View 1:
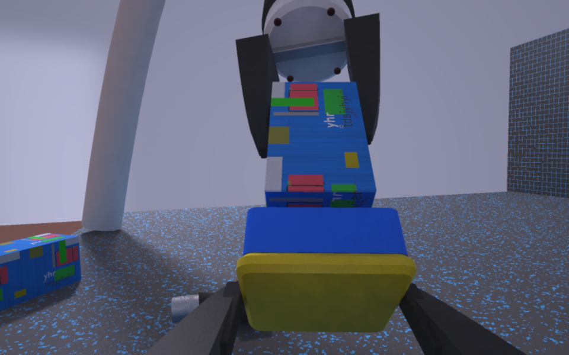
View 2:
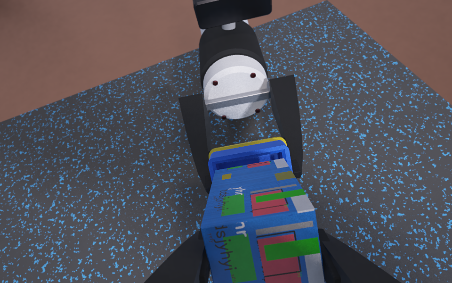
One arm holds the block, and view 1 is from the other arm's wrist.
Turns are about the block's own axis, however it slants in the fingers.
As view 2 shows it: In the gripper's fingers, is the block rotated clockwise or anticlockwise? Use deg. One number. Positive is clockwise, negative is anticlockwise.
-11
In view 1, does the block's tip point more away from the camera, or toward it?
Toward
